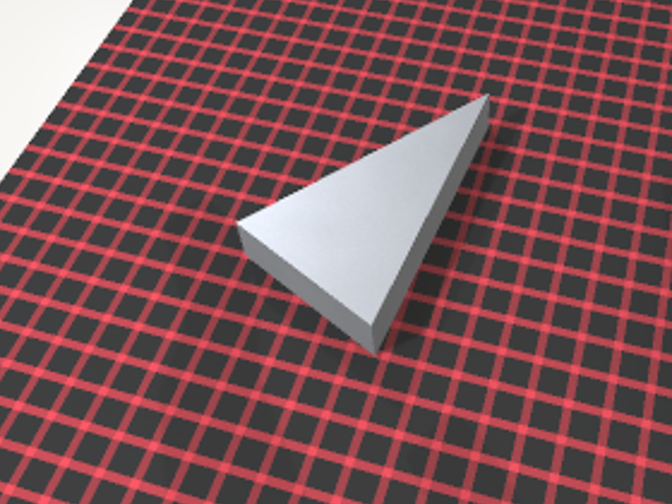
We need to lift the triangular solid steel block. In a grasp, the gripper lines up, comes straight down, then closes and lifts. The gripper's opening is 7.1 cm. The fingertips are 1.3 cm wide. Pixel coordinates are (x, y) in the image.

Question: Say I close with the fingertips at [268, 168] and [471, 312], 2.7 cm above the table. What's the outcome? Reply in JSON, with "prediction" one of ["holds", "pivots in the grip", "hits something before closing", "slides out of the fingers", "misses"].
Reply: {"prediction": "misses"}
